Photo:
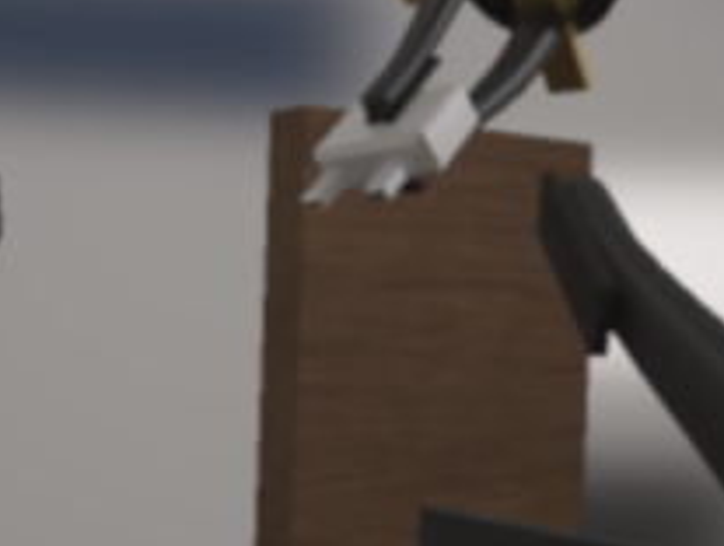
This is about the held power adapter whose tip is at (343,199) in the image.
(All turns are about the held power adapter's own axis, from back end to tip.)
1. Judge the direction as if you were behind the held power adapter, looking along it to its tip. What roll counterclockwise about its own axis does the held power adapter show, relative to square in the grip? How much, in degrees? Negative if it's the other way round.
-7
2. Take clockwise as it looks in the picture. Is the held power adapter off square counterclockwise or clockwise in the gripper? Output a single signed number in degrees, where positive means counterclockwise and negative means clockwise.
7
